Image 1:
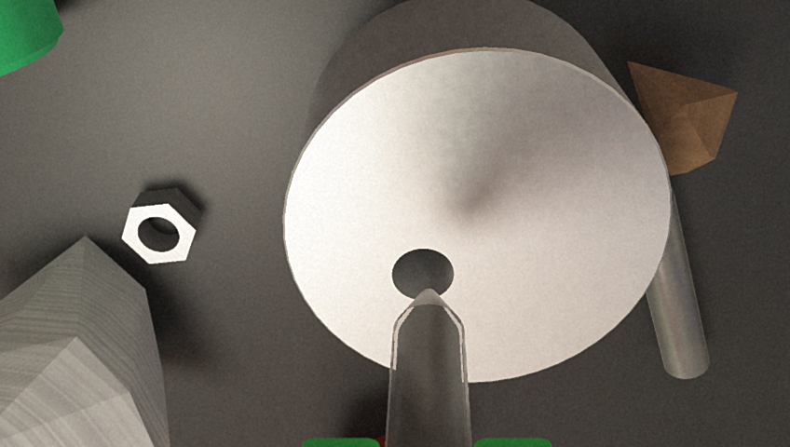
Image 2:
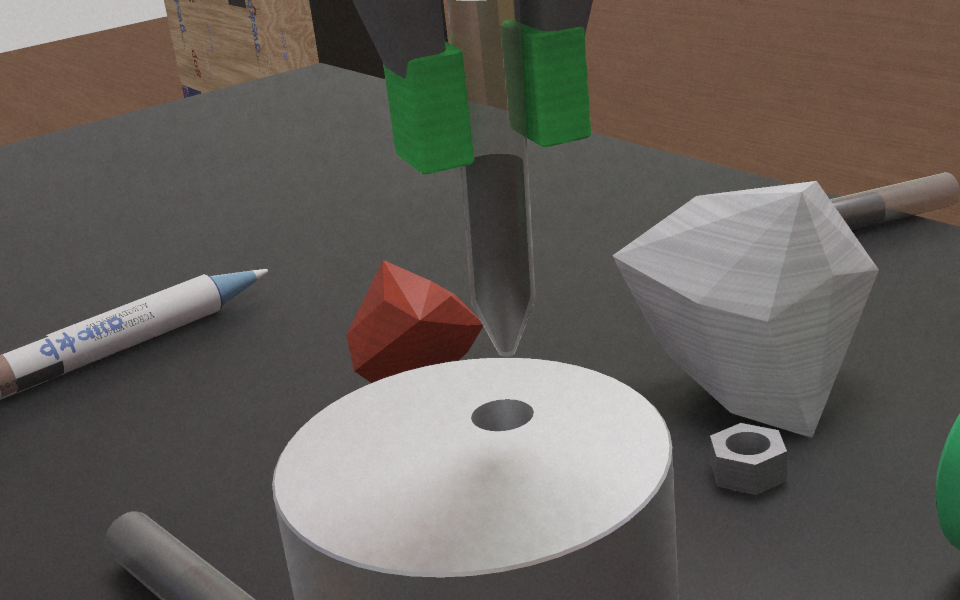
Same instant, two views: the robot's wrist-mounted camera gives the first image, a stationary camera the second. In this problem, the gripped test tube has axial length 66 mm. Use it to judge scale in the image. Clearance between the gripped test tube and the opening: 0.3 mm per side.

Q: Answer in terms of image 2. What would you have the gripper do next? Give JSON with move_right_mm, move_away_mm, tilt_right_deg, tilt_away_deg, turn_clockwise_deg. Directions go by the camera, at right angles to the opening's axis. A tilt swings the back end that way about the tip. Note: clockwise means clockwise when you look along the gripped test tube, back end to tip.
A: {"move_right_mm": -2.1, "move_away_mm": 6.9, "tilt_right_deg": -2, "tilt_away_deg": -1, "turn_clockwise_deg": 0}

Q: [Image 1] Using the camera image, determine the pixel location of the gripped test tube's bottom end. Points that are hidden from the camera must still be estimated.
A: (428, 295)

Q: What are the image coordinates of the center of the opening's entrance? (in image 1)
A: (422, 274)

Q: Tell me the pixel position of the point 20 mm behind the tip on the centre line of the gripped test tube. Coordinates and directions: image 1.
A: (428, 371)

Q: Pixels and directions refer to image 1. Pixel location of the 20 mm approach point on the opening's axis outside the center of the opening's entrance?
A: (426, 337)

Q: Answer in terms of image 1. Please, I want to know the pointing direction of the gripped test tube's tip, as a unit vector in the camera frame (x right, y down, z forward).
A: [0.04, -0.50, 0.86]

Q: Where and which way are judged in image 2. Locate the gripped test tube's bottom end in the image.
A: (506, 352)

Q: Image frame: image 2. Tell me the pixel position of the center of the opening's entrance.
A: (502, 414)

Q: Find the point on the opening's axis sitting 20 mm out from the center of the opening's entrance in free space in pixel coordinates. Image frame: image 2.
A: (492, 324)

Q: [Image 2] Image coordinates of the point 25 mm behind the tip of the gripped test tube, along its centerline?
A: (498, 228)

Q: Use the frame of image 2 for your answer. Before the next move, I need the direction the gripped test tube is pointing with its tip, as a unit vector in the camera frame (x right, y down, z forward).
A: [0.07, 0.91, 0.40]

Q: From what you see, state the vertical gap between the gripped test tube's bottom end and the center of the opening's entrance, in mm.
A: 17.1 mm

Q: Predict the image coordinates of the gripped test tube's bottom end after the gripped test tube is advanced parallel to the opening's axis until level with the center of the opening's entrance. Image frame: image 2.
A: (515, 431)

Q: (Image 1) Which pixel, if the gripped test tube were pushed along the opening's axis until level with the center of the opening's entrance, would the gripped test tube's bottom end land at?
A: (425, 244)

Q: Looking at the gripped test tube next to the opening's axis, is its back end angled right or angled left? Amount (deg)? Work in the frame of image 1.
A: Left, 2.1°

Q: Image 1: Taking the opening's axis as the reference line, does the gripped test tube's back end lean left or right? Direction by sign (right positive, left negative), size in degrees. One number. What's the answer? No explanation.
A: -2.1

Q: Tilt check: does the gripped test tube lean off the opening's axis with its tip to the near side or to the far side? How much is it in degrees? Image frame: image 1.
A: Far side, 0.2°
